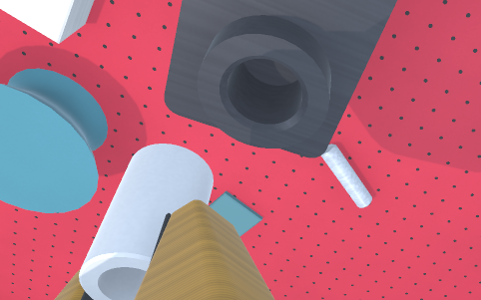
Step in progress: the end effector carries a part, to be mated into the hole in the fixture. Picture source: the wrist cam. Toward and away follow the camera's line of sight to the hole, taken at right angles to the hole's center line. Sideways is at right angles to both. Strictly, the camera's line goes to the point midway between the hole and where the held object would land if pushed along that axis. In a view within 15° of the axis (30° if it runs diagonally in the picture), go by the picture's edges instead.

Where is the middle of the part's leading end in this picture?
(172, 175)

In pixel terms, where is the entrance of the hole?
(264, 96)

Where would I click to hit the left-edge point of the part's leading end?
(129, 163)

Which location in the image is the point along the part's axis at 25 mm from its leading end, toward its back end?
(138, 270)

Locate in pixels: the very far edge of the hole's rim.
(253, 124)

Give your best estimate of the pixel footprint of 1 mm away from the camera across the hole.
3.1

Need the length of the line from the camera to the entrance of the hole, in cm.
14.3 cm

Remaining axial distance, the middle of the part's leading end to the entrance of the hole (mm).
40.2 mm

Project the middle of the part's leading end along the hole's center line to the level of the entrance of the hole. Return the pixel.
(213, 78)

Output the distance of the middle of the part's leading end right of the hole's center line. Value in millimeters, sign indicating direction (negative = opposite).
-13.7

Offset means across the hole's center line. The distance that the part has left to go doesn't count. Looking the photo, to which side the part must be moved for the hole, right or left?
Right

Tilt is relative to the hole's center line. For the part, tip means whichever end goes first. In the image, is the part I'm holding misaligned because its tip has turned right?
No

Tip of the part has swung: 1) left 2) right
1
